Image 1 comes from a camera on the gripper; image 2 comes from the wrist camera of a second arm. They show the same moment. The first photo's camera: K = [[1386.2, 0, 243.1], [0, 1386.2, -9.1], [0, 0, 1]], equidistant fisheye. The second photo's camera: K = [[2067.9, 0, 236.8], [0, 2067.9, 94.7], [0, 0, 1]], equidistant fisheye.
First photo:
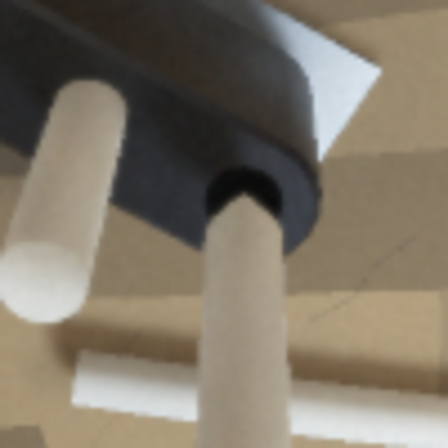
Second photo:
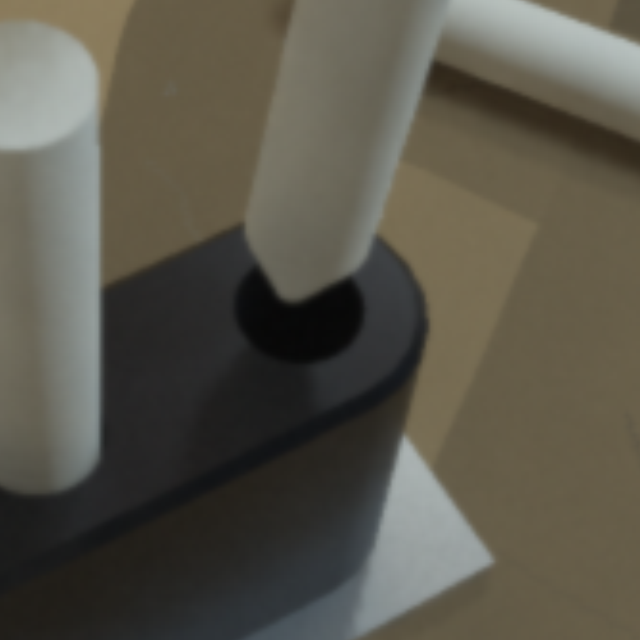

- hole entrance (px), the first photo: (243, 202)
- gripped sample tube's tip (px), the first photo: (243, 203)
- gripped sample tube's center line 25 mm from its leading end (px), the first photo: (243, 300)
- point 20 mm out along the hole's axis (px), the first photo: (242, 267)
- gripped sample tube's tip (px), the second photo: (291, 288)
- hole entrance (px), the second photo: (299, 307)
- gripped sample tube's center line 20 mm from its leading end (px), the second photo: (327, 161)
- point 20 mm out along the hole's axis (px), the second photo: (318, 178)
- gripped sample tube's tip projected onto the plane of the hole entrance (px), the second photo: (289, 303)
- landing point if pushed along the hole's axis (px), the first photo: (243, 196)
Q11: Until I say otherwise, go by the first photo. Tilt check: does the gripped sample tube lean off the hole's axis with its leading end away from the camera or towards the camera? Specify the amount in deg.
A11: 4° towards
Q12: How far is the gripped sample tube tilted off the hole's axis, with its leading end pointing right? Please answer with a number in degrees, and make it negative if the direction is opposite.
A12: -1
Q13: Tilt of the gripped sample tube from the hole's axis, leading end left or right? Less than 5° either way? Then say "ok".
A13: ok
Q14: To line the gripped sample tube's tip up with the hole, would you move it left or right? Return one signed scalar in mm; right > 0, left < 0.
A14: 0.0
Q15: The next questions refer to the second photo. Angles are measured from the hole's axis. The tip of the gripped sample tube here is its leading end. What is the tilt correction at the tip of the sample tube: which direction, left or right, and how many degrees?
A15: Right, 4°
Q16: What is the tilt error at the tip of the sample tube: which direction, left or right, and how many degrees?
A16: Left, 4°
